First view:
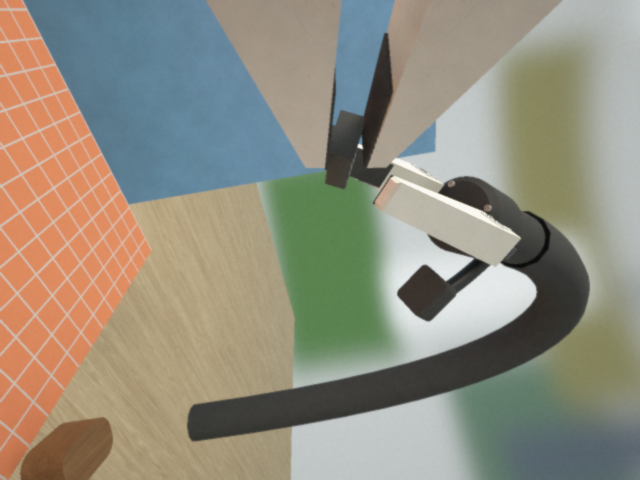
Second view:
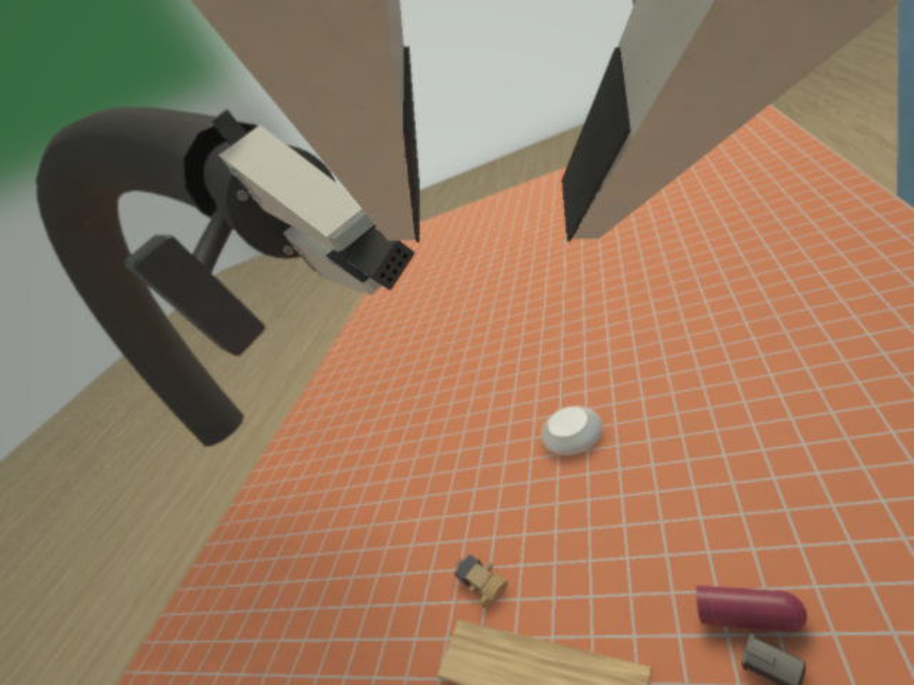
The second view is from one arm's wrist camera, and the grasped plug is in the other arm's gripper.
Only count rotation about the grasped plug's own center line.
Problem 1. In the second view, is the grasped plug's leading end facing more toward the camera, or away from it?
toward

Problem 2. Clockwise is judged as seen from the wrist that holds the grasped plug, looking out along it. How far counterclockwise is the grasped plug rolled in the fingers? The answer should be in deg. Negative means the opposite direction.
-18

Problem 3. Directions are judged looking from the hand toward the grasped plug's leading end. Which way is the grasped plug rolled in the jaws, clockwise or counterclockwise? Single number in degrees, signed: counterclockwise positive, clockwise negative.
-18
